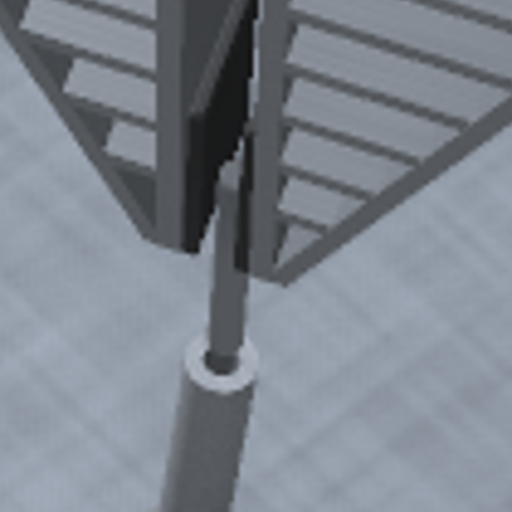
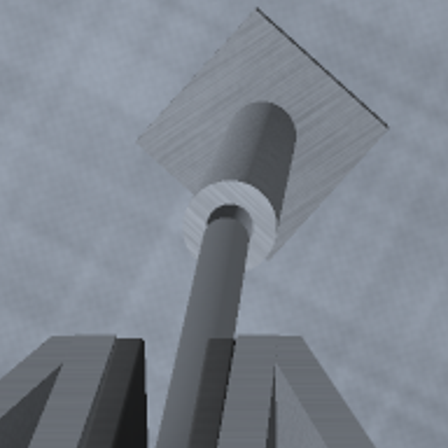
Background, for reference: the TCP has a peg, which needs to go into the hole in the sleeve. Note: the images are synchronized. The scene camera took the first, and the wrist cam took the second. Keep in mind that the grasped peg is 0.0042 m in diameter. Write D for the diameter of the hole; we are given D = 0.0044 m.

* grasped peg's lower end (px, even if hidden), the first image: [225, 340]
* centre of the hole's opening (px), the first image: [221, 360]
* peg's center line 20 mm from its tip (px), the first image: [230, 274]
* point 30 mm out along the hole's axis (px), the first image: [247, 217]
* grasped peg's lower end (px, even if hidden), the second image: [226, 237]
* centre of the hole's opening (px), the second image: [229, 227]
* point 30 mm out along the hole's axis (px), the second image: [199, 315]
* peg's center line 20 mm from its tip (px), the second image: [206, 344]
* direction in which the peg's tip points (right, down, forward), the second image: [0.00, -0.23, 0.97]
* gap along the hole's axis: 4.2 mm
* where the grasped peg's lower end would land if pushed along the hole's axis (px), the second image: [230, 227]
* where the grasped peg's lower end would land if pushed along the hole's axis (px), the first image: [221, 360]

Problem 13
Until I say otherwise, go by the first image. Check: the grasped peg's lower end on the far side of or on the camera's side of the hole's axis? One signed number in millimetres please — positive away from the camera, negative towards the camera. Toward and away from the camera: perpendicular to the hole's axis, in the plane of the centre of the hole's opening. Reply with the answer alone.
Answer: 0.0

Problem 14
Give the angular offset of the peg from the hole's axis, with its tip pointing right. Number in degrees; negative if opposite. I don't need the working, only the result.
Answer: +2

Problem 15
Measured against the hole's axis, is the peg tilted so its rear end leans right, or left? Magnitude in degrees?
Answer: left, 2°

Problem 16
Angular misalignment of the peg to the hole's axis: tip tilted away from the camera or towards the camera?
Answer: away

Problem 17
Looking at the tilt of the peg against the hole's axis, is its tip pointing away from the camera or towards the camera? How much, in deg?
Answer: away, 11°
